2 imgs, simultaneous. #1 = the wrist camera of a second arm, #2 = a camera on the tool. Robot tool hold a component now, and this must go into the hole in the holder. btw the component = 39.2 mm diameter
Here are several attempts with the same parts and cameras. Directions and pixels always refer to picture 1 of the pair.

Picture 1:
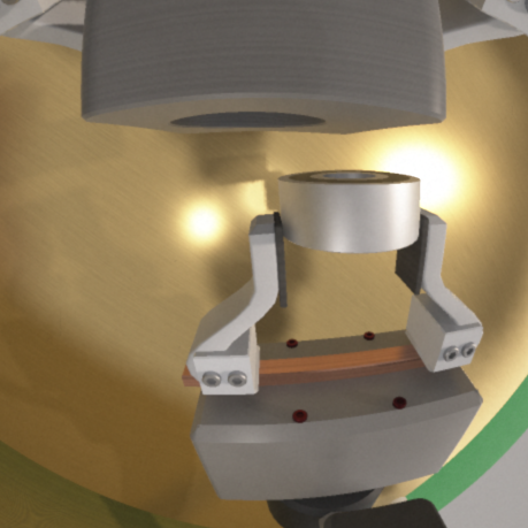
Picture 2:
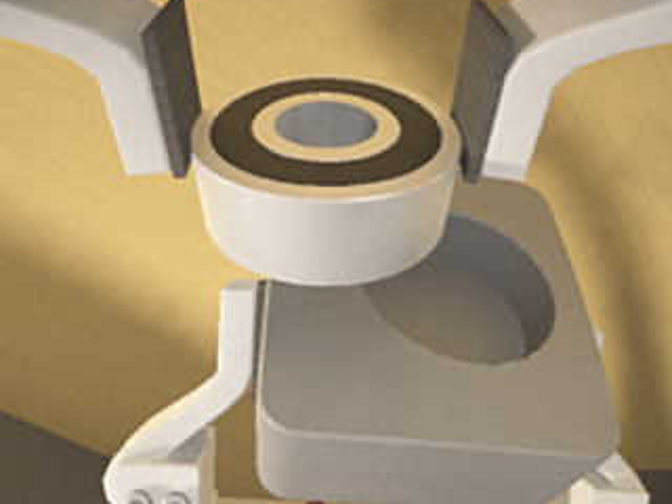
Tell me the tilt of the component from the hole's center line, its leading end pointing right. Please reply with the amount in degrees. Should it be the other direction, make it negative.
-5
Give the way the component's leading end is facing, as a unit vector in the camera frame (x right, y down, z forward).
[-0.10, -0.91, -0.39]
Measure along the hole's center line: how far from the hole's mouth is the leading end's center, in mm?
13.5 mm

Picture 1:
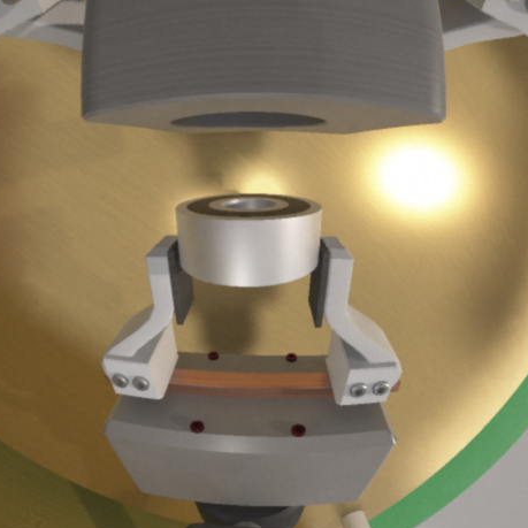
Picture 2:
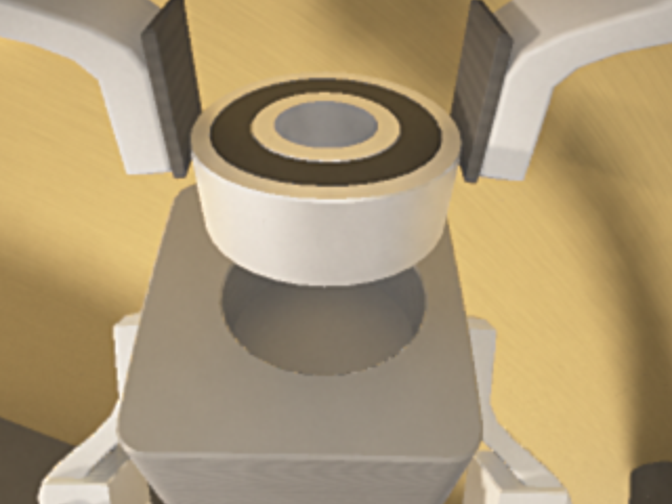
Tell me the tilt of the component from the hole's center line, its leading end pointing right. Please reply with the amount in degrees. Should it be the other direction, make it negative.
0
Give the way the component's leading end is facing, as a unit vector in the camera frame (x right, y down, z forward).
[-0.01, -0.92, -0.39]
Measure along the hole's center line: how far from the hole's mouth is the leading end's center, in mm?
21.9 mm
